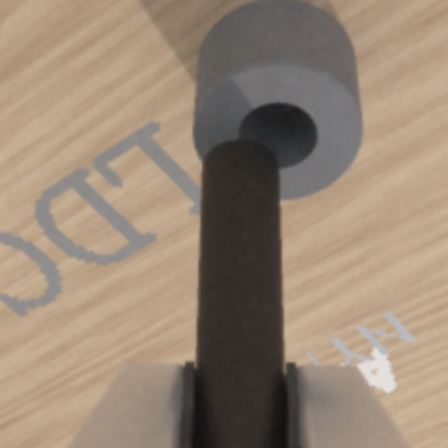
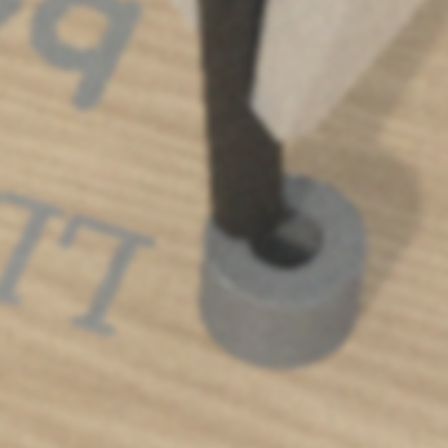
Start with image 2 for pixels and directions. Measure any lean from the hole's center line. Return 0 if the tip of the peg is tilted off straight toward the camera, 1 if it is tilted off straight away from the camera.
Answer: 1
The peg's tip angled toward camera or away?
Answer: away
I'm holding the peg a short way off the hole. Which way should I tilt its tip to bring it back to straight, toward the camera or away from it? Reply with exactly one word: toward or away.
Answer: toward
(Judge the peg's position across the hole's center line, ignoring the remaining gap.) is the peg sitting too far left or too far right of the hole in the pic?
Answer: too far left
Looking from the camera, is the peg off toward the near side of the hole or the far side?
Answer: Far side
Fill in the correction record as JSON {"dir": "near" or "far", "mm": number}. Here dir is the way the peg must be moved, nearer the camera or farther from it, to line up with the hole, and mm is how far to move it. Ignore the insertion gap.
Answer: {"dir": "near", "mm": 1.7}
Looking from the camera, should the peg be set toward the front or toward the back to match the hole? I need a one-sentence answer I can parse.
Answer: It should be set toward the front.
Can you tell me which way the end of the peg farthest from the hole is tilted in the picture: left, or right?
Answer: Left
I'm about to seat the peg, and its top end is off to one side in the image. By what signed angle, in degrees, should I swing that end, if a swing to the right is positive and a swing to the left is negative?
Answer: 4°
